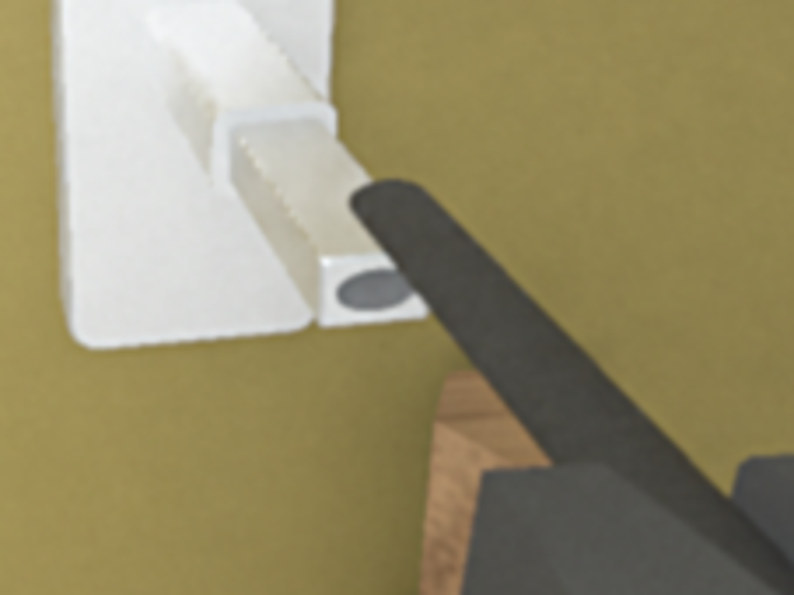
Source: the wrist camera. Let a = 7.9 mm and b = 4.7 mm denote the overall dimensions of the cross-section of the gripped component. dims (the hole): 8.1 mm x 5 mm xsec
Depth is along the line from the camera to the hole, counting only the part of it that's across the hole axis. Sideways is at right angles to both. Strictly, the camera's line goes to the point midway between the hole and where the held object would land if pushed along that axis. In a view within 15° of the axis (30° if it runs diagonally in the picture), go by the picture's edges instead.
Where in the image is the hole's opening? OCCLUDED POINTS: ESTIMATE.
(376,290)
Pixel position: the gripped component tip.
(388,200)
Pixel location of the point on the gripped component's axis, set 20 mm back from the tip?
(467,289)
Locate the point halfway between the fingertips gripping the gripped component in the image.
(652,519)
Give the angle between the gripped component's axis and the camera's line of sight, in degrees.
28
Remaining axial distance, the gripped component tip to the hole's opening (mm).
1.3 mm
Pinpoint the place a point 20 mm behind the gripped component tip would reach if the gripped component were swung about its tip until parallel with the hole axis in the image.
(480,308)
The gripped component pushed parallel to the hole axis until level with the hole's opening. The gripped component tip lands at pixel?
(383,194)
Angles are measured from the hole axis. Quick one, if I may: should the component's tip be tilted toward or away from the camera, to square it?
Toward
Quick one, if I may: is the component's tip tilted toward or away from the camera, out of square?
Away
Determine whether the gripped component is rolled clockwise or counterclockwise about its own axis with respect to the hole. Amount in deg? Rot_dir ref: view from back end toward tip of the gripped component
3 degrees clockwise
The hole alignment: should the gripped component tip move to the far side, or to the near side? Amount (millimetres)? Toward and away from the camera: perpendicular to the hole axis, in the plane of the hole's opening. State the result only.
8.6 mm to the far side
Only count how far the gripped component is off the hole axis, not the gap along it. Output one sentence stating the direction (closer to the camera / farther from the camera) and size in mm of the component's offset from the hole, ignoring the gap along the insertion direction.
The component is 8.6 mm closer to the camera.
